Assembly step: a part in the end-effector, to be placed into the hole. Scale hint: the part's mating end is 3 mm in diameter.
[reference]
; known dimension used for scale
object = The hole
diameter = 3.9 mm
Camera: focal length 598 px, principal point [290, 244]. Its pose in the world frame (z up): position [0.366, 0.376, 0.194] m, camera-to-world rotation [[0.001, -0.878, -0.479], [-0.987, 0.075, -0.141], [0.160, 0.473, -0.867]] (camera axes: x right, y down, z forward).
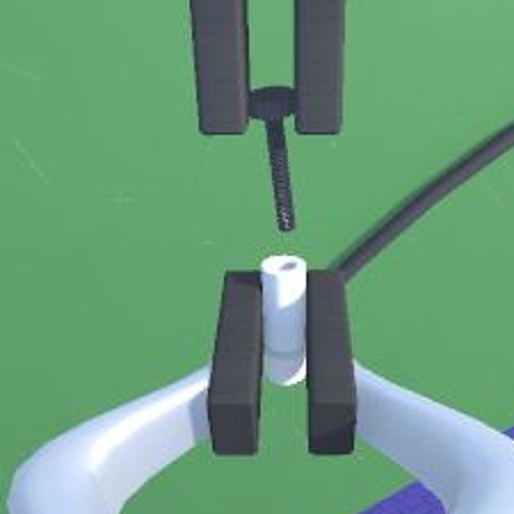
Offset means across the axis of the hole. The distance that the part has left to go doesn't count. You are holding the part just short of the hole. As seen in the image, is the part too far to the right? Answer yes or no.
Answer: Yes
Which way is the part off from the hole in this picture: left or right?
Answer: right
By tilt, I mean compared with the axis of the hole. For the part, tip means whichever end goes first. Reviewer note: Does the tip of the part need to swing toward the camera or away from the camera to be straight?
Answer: The tip needs to swing 7.3° toward the camera.
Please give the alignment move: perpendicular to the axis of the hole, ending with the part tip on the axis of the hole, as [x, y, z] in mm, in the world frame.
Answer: [0.1, 0.8, 1.1]
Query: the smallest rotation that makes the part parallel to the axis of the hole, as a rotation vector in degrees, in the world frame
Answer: [0, 6, -7]
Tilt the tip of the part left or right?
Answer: Left
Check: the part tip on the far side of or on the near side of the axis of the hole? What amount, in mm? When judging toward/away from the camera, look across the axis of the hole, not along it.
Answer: 1.2 mm to the far side
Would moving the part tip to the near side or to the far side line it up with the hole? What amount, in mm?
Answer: 1.2 mm to the near side
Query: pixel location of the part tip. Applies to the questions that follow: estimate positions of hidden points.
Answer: [287, 228]
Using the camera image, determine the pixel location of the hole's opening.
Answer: [283, 264]
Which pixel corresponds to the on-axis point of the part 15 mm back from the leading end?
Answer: [276, 145]
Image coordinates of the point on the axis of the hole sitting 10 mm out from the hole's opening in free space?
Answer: [282, 210]
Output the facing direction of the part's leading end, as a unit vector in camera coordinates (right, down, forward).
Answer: [0.10, 0.84, 0.53]
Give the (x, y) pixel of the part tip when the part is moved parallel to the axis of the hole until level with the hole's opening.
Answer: [287, 261]
